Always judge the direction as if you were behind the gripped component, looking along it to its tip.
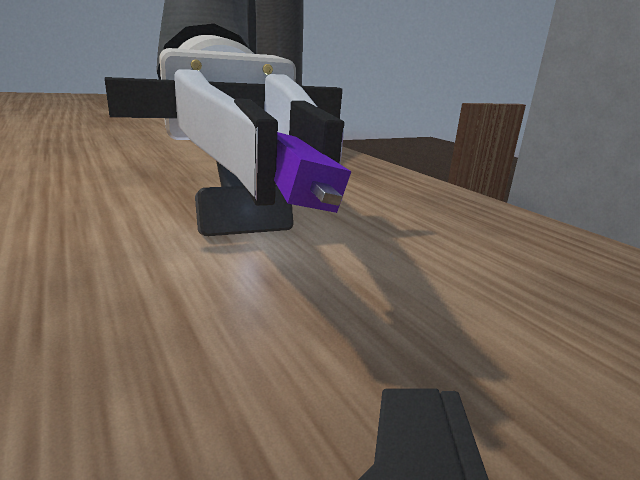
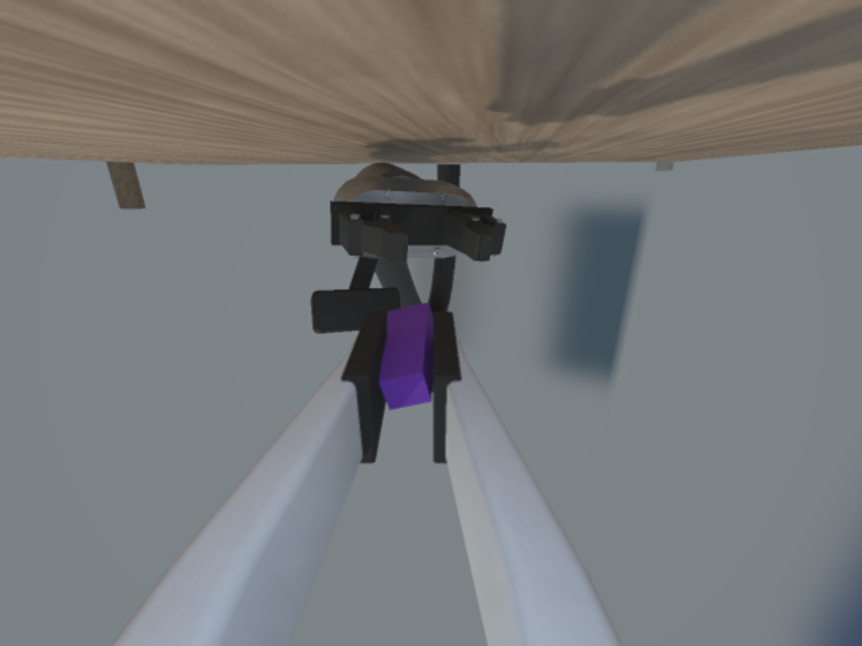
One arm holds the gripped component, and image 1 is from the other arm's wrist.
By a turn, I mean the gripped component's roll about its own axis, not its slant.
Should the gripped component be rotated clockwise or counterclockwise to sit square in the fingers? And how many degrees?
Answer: 14° clockwise
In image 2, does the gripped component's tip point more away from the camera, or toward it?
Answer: Away
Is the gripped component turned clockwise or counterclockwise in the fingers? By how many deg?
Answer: 14° counterclockwise
